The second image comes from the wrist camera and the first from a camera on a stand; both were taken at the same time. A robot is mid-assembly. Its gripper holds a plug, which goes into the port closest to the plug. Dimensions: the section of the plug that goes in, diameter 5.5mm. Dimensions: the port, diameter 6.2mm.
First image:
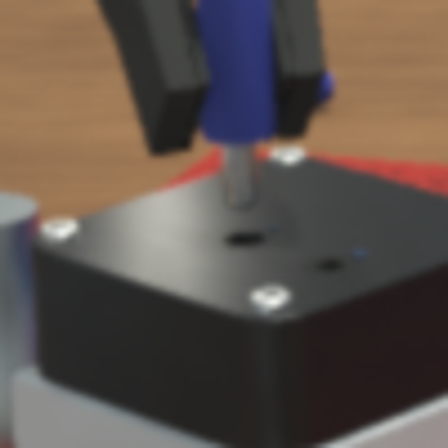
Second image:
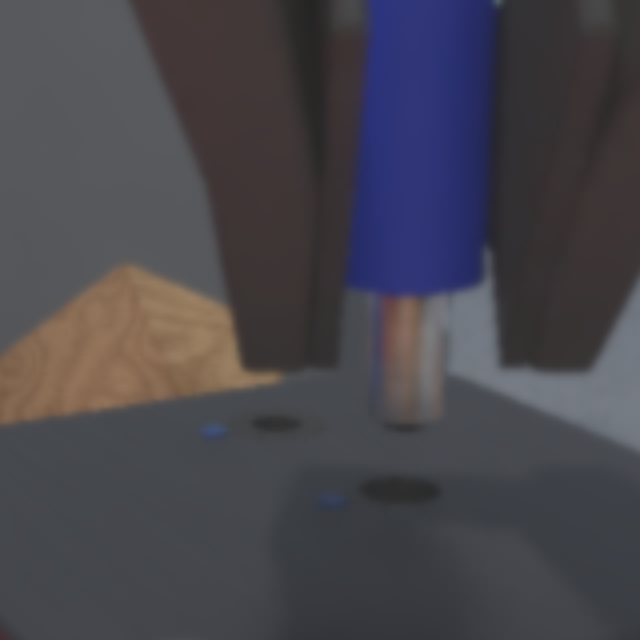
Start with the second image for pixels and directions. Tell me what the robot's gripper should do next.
It's lined up and straight, so push it straight in.
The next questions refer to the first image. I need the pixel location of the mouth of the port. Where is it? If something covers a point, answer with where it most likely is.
[244, 239]
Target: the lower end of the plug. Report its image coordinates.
[241, 205]
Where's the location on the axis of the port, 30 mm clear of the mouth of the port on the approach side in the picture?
[236, 46]
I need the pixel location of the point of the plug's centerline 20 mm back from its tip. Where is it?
[236, 76]
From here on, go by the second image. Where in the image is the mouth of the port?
[399, 491]
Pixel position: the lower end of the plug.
[404, 423]
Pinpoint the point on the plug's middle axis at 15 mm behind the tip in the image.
[410, 223]
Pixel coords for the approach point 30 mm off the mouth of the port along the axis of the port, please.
[411, 85]
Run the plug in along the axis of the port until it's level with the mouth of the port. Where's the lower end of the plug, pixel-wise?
[402, 491]
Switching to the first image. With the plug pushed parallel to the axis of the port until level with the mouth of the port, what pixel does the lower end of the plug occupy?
[243, 239]
